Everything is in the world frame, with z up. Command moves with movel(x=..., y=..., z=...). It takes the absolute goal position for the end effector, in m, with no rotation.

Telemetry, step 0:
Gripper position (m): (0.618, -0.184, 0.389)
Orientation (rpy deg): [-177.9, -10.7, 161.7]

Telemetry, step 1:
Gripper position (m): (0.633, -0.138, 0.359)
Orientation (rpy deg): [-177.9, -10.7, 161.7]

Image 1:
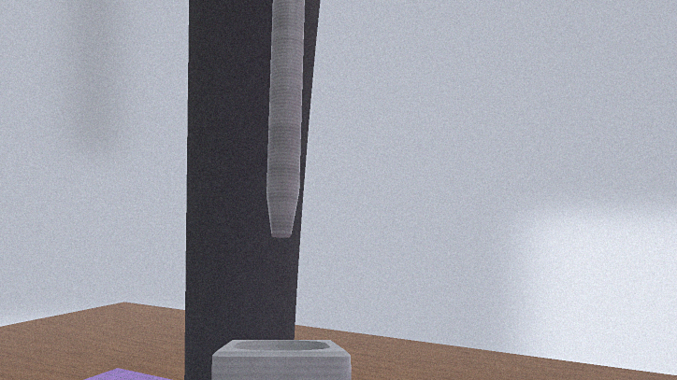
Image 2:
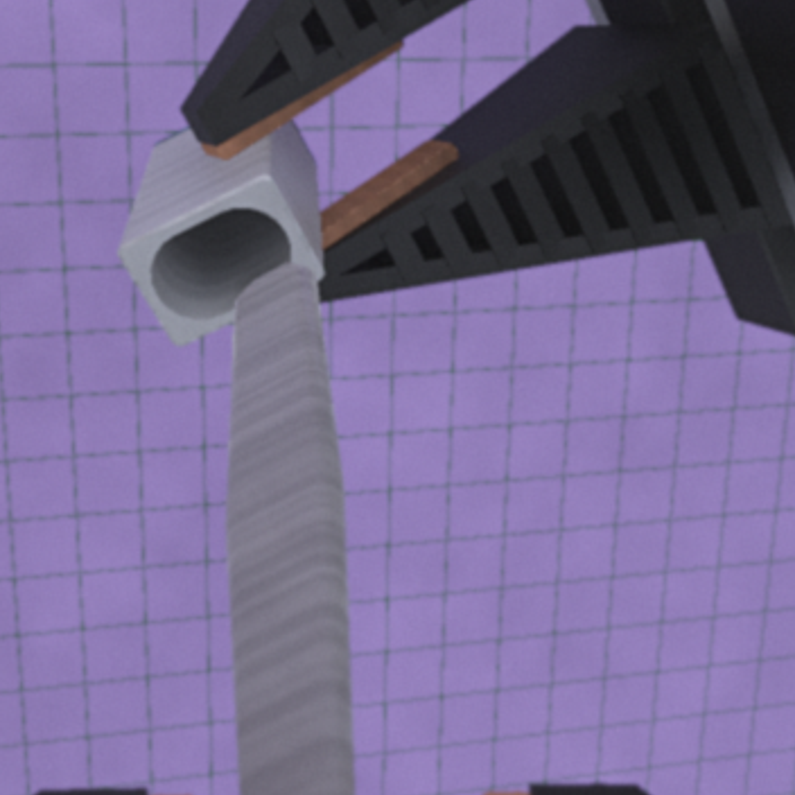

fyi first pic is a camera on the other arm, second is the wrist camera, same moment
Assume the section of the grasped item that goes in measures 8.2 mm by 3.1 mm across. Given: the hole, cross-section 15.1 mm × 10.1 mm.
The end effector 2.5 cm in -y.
movel(x=0.633, y=-0.163, z=0.359)
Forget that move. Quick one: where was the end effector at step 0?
(0.618, -0.184, 0.389)
